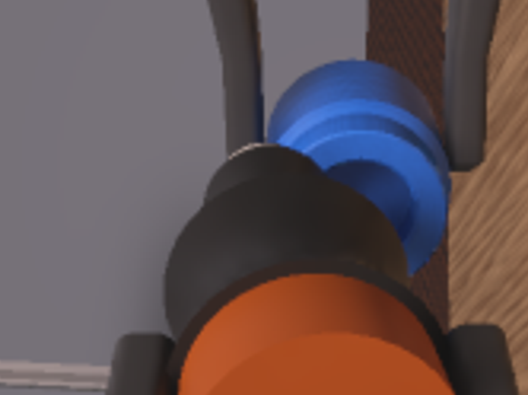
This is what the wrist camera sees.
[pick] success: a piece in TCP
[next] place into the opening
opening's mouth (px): (360, 214)
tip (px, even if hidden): (265, 190)
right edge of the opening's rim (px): (415, 212)
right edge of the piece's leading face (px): (314, 187)
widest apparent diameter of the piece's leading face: 99 px
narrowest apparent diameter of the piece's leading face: 93 px
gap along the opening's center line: 10.8 mm
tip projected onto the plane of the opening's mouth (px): (267, 162)
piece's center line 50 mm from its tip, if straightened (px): (255, 383)
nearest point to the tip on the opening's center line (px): (364, 245)
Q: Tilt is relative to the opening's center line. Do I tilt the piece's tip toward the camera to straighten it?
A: Yes.
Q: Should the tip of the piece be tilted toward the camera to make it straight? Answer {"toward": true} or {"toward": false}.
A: {"toward": true}
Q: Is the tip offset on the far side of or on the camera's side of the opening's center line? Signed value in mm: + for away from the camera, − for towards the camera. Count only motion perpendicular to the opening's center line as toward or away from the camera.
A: -8.3
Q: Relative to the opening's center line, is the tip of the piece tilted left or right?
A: left
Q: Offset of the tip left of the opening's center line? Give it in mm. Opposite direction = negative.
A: 12.8
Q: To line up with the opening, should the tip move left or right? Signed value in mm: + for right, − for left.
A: 12.8
